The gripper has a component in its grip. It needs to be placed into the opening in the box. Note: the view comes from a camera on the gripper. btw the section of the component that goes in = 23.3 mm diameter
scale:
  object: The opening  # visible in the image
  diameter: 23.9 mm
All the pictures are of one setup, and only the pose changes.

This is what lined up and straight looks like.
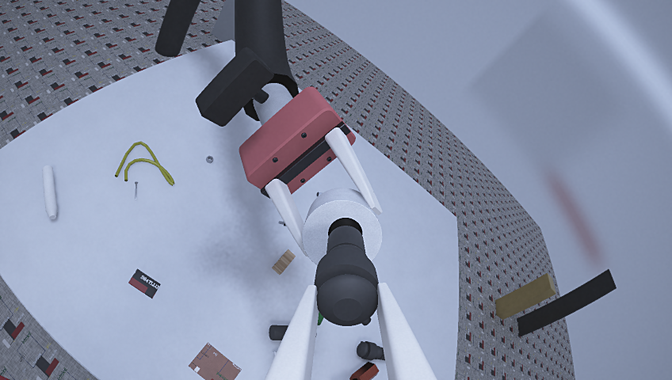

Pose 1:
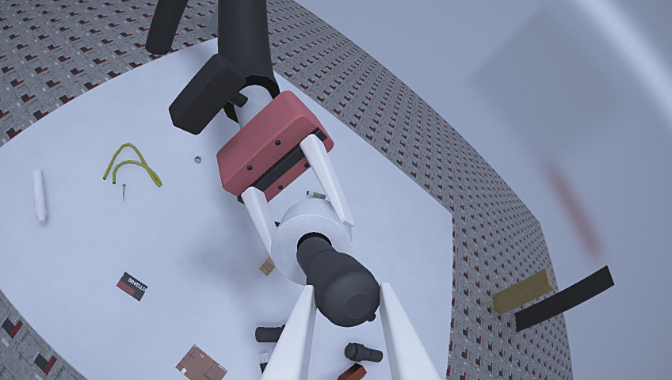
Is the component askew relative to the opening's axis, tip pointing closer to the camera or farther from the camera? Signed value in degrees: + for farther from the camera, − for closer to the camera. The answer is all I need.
12
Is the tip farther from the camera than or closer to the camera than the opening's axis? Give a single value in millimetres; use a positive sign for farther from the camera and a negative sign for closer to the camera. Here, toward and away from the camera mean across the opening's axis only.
-0.1
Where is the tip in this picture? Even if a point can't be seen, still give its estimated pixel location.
(313, 253)
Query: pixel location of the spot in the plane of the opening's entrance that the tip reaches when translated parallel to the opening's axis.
(314, 248)
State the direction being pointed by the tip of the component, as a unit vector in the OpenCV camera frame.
[-0.33, -0.12, 0.93]

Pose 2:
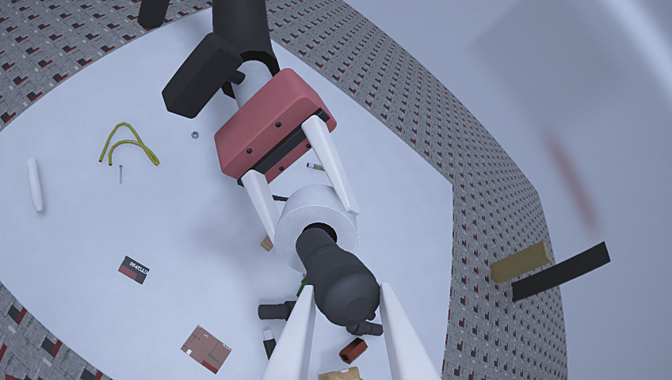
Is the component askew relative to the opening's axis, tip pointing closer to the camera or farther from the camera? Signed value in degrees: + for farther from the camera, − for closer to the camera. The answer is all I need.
11
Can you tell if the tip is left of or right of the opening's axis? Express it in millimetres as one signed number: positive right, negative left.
-3.4
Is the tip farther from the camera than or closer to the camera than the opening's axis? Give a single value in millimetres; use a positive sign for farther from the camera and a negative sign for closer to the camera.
1.1
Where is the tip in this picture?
(312, 244)
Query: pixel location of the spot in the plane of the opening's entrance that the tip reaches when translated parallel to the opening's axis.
(313, 238)
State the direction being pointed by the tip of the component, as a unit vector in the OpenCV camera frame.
[-0.34, -0.23, 0.91]

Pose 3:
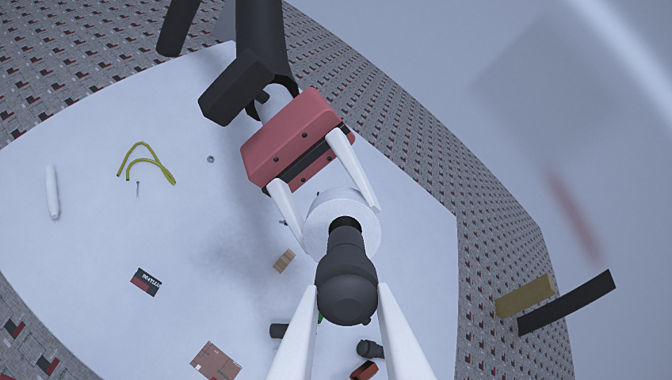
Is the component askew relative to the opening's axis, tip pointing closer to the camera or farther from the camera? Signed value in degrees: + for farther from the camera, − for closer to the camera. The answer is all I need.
0
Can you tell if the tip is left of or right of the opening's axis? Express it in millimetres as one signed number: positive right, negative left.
0.1
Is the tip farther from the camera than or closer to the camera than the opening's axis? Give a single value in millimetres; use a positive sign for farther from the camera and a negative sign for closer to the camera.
-0.2
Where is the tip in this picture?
(345, 241)
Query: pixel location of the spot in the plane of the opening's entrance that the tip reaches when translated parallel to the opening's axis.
(345, 231)
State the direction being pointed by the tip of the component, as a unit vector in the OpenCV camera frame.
[0.02, -0.25, 0.97]

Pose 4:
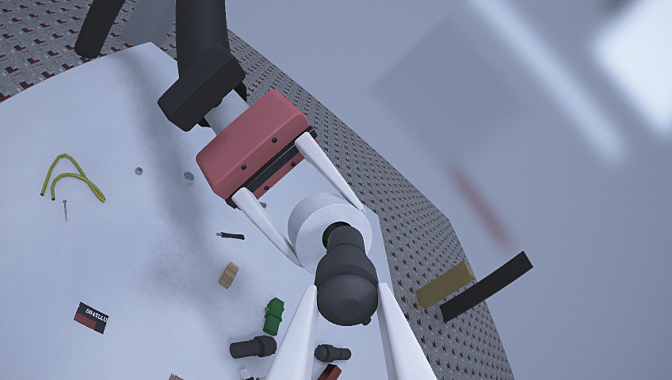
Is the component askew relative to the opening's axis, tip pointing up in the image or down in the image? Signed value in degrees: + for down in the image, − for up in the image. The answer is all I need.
-1
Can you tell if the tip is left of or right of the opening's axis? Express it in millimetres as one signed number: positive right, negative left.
0.1
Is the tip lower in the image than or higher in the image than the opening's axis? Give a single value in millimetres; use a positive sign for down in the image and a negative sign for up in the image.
-2.7
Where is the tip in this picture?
(345, 241)
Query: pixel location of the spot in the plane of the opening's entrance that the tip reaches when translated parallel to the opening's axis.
(338, 233)
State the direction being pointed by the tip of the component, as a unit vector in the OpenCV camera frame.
[0.02, -0.25, 0.97]

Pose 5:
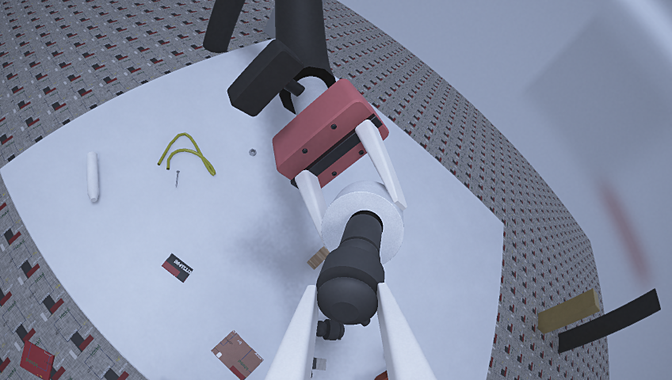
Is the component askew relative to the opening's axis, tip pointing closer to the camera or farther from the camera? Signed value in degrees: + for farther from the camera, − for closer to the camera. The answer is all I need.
-8
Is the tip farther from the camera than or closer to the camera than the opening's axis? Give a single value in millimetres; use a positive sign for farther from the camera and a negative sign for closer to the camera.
-1.8
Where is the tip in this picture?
(363, 229)
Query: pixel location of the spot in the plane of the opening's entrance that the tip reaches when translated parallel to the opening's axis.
(365, 224)
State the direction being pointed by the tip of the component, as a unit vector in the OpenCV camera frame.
[0.19, -0.38, 0.90]

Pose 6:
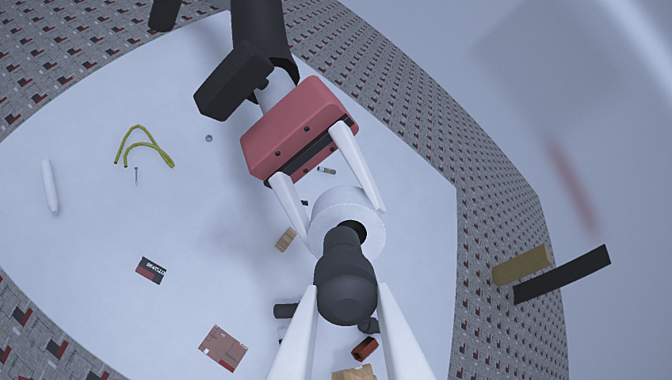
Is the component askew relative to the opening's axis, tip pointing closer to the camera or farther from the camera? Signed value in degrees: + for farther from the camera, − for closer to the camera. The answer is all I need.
8
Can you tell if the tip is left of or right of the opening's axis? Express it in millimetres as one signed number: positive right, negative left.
-6.0
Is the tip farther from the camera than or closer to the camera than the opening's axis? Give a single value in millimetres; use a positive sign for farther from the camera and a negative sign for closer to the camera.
-4.8
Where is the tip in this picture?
(341, 241)
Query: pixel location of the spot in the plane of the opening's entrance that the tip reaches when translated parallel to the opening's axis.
(341, 229)
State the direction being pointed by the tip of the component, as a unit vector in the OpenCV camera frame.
[-0.02, -0.25, 0.97]
